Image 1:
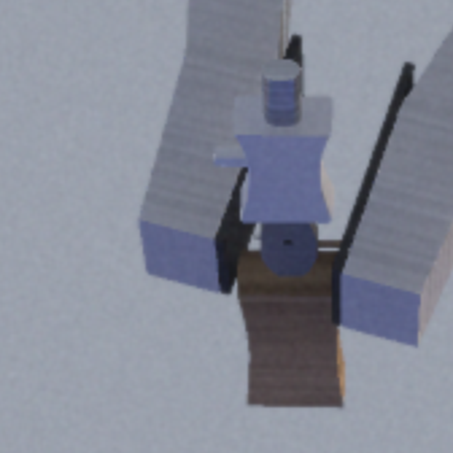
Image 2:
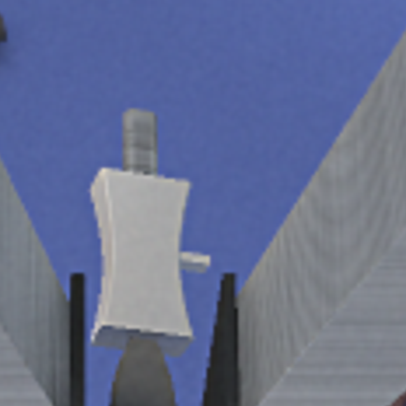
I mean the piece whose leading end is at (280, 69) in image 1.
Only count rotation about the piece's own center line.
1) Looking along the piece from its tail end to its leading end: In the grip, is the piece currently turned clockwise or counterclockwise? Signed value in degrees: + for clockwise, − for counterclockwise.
+16
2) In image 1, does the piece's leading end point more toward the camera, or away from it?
Toward
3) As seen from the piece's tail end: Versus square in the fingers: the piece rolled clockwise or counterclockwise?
Clockwise
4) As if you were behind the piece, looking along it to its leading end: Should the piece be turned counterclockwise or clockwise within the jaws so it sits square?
Counterclockwise
